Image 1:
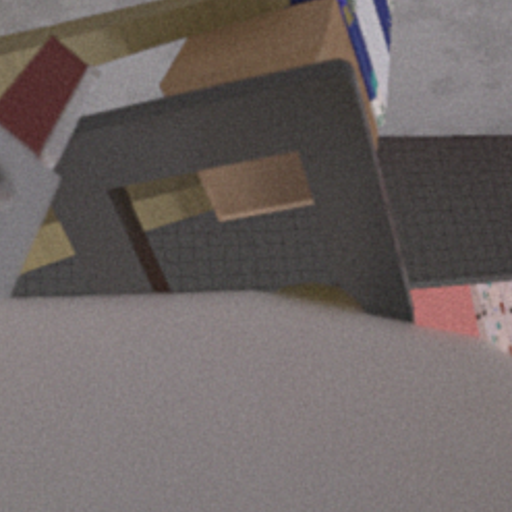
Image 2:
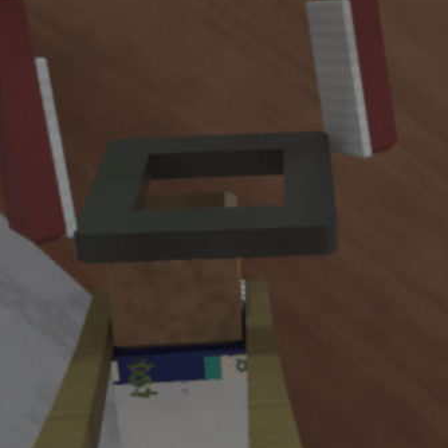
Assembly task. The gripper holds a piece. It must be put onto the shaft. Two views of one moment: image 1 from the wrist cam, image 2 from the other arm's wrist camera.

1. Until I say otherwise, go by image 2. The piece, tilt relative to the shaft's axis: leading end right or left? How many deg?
0°
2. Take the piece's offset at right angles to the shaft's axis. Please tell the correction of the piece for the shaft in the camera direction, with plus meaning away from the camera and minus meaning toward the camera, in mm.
+6.2 mm
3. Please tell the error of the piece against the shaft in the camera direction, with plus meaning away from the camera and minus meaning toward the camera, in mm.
-6.2 mm
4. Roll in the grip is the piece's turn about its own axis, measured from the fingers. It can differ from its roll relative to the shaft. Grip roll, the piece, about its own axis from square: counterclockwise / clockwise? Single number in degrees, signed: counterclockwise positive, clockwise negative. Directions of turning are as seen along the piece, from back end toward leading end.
-31
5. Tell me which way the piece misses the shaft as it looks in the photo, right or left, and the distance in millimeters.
Right, 7.0 millimeters
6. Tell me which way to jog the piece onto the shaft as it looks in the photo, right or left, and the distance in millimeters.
Left, 7.0 millimeters
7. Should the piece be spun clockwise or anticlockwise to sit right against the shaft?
anticlockwise
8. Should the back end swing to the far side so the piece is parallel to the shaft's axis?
No
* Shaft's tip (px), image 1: (264, 148)
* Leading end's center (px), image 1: (234, 227)
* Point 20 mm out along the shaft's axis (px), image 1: (233, 249)
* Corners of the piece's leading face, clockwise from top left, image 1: (36, 125), (351, 53), (416, 316), (147, 355)
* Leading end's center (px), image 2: (214, 205)
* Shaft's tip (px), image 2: (173, 218)
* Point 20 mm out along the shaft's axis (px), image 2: (163, 110)
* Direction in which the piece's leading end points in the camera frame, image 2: [0.05, 0.94, 0.32]
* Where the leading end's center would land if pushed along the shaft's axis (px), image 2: (216, 232)
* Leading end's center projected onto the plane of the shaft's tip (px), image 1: (242, 203)
